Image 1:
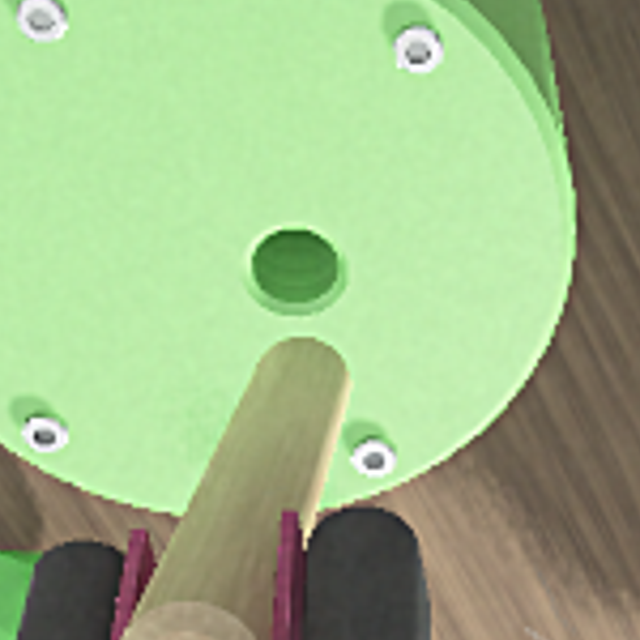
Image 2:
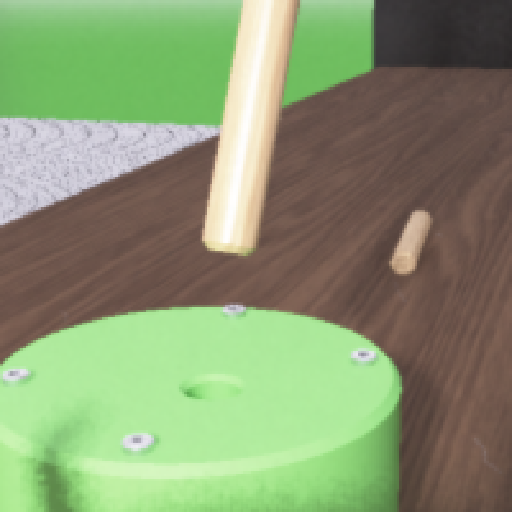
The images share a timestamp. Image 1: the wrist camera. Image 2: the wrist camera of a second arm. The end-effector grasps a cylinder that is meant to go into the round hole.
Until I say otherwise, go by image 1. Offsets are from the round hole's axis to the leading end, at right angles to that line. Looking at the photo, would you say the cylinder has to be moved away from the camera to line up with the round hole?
Yes

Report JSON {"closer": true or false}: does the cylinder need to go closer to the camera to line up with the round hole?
{"closer": false}

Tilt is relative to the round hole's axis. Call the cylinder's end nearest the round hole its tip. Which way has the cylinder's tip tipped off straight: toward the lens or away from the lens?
Away from the lens, by 19°.

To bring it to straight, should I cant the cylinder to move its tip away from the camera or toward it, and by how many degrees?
Tip toward the camera, 19°

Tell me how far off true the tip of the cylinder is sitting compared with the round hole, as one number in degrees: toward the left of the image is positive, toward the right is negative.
-5°

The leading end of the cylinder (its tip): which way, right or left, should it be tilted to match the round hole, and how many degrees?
Left, 5°
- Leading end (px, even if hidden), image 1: (303, 380)
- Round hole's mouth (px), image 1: (294, 271)
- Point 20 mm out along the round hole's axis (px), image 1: (287, 356)
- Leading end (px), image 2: (228, 252)
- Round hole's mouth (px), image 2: (213, 386)
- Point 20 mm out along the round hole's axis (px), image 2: (210, 298)
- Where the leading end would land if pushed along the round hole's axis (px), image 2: (231, 384)
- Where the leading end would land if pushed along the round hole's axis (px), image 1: (312, 250)

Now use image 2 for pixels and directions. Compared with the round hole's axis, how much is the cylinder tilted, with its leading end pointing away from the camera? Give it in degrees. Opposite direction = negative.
-16
